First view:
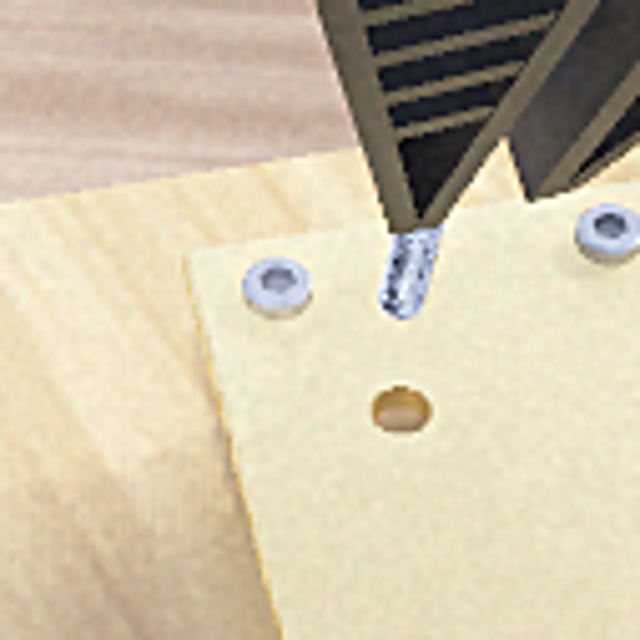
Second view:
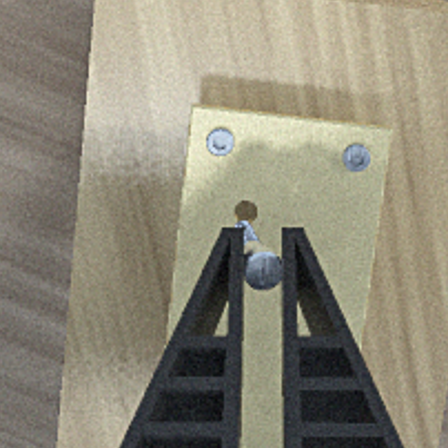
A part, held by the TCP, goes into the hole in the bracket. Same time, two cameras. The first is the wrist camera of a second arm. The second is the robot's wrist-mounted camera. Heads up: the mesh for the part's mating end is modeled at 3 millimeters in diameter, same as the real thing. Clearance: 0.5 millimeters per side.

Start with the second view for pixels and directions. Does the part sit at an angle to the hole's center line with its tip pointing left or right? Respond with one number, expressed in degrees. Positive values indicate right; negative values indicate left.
-10
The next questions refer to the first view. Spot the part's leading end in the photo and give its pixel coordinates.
[399, 304]
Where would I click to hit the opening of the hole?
[400, 410]
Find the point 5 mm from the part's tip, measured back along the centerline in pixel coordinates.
[414, 245]
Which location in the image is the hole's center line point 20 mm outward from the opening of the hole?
[409, 190]
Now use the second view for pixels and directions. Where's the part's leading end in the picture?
[242, 229]
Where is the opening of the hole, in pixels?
[245, 212]
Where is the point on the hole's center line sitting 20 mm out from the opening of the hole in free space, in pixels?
[243, 247]
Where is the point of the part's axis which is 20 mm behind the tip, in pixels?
[263, 269]
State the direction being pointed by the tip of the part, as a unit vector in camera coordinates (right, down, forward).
[-0.17, -0.19, 0.97]
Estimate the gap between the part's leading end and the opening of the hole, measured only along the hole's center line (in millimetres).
10.2 mm
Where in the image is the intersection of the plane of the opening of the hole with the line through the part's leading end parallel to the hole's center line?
[243, 212]
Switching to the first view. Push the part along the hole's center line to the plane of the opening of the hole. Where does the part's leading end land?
[395, 411]
